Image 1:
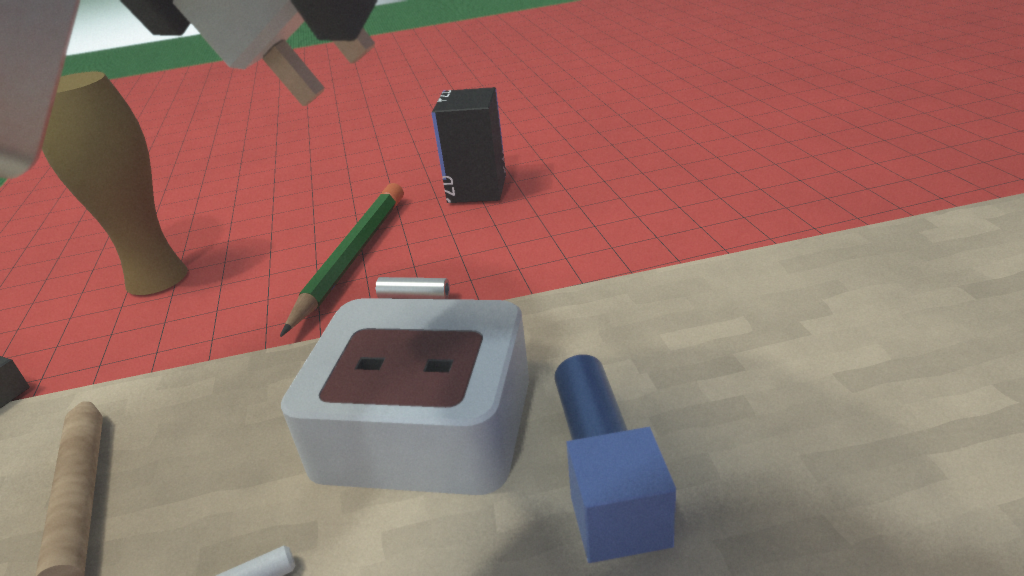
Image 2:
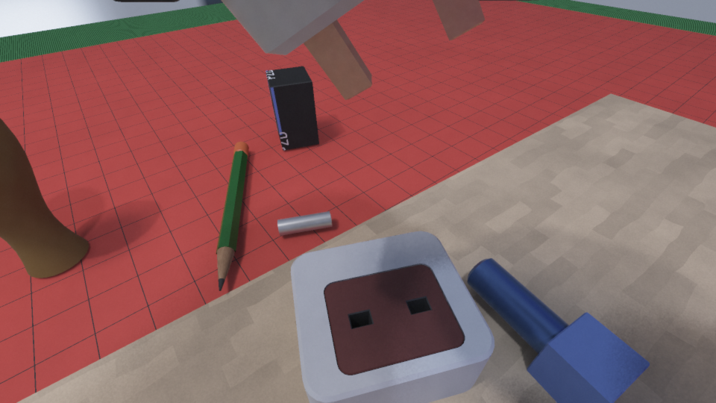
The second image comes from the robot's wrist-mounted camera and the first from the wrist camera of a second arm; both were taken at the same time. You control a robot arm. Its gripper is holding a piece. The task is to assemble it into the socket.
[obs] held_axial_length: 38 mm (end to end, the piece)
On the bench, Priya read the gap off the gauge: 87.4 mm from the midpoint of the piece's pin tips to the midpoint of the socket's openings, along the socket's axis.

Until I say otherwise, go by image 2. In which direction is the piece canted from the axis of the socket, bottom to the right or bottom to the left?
right
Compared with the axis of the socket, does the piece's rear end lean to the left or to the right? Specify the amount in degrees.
left, 30 degrees
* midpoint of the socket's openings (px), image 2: (390,312)
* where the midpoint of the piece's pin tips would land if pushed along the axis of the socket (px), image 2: (388,305)
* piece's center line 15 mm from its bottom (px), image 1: (294,24)
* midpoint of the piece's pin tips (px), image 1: (338,77)
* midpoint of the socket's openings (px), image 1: (403,364)
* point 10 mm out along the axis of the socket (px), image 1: (397,338)
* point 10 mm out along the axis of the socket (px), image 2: (391,296)
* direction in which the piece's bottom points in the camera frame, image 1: [0.60, 0.73, 0.33]
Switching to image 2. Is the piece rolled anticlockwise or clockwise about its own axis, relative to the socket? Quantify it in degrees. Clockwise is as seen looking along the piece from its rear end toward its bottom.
clockwise, 16 degrees
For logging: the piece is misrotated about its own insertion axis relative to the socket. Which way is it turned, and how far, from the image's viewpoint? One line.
clockwise 16 degrees
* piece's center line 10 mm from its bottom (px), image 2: (383,12)
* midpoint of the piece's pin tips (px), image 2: (408,61)
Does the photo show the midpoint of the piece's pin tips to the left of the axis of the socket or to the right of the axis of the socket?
left
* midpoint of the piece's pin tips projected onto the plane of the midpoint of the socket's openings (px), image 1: (406,359)
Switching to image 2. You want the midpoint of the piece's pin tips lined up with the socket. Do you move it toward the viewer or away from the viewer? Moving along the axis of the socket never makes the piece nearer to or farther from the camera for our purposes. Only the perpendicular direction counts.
toward
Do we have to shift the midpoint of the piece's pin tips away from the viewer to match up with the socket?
no
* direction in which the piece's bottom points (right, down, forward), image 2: [0.54, 0.57, 0.62]
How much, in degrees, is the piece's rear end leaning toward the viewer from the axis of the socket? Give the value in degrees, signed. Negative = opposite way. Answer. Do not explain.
11
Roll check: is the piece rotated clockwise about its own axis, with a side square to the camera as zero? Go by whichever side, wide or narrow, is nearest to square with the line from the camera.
yes
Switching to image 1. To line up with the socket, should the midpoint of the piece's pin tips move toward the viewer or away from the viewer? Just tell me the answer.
toward
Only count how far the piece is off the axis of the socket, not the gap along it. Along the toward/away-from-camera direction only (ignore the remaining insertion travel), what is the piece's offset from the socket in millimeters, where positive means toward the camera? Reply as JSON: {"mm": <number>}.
{"mm": -2.3}
